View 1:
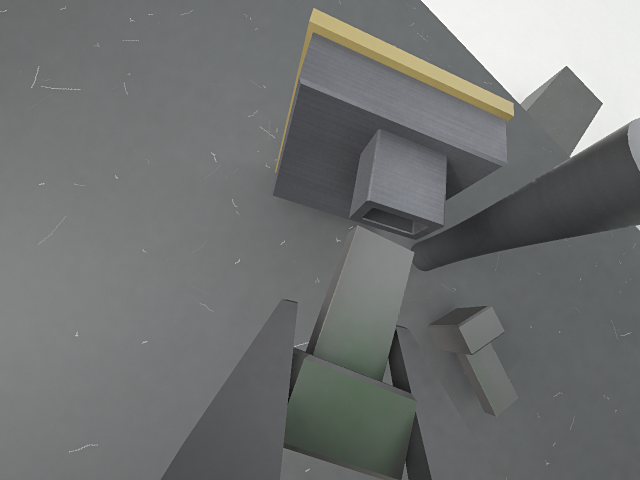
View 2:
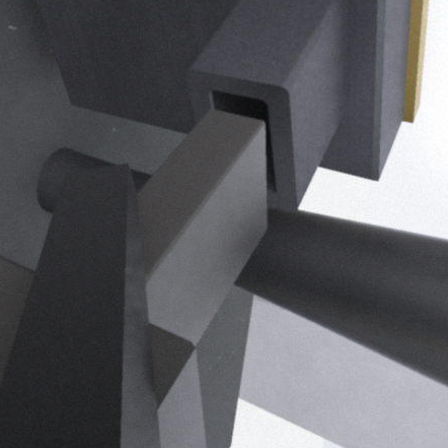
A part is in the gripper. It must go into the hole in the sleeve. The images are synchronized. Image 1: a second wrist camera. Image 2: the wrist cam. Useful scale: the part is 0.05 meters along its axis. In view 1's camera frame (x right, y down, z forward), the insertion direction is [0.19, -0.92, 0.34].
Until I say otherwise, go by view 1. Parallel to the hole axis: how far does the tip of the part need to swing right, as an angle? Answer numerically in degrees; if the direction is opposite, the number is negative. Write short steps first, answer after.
Tip at (380, 242)
50 mm back along its center line: (320, 439)
If it were straight, that would be at (353, 447)
The difference has a component of 32.9 px left
At about 4.53 px/mm, that's 32.9 / 4.53 = 7.3 mm
Its rear end leans asin(7.3 / 50) = 8° that way, so its tip points right
So: -8
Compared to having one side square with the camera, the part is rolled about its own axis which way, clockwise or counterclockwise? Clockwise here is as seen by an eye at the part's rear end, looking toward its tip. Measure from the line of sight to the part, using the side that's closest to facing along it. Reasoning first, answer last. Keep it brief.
Across its tip, its midline runs from (352, 229) to (407, 255)
Square to the camera, that would run from (350, 233) to (412, 252)
So it's rolled about 21° clockwise
So: clockwise
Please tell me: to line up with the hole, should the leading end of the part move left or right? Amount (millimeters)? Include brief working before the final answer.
Tip at (380, 242), hole at (394, 222)
Gap along the axis ≈ 10.0 mm
Pushed straight in, it lands at (384, 212)
Its miss has a component of 11.1 px left
Scale that way ≈ 3.3 px/mm
Offset = 11.1 / 3.3 = 3.4 mm
So: 3.4 mm right
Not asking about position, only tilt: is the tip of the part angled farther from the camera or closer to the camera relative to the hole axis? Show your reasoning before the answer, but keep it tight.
If it were straight, the part would be seen about 69° from end-on
It's seen about 65° from end-on
Its rear end leans 69 - 65 = 4° closer to the camera, so its tip points farther from the camera
So: farther
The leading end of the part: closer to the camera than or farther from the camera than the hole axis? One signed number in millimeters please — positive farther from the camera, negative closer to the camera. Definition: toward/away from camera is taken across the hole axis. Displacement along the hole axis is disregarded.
-6.2
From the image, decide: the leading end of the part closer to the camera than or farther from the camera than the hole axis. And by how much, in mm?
6.2 mm closer
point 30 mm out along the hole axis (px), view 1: (383, 317)
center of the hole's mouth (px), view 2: (243, 143)
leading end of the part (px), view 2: (238, 171)
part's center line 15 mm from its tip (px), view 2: (186, 243)
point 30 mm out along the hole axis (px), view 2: (149, 304)
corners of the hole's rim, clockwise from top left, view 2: (210, 91), (265, 102), (274, 193), (225, 179)
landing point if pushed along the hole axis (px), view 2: (266, 122)
